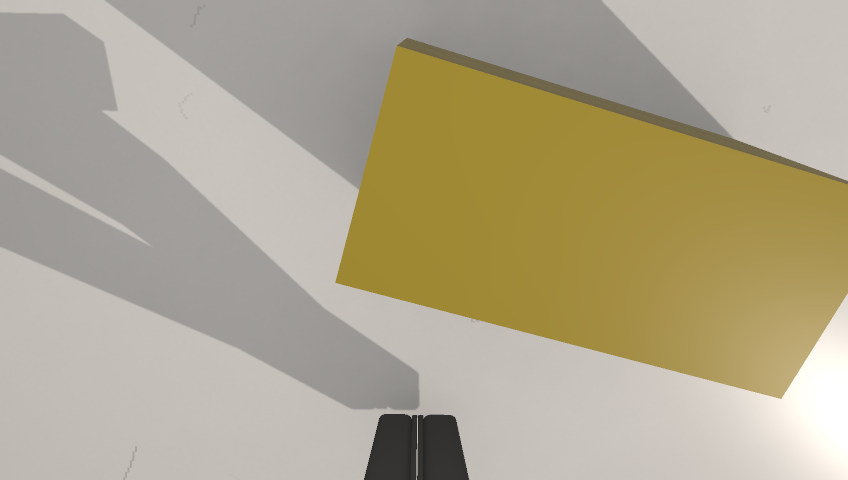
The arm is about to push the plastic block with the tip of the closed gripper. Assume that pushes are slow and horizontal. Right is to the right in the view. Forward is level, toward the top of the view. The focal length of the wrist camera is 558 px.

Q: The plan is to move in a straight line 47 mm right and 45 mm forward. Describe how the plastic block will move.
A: It slides, and turns counterclockwise by about 25° (seen from above).

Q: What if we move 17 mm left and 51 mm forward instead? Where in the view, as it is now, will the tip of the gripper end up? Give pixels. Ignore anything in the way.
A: (326, 212)
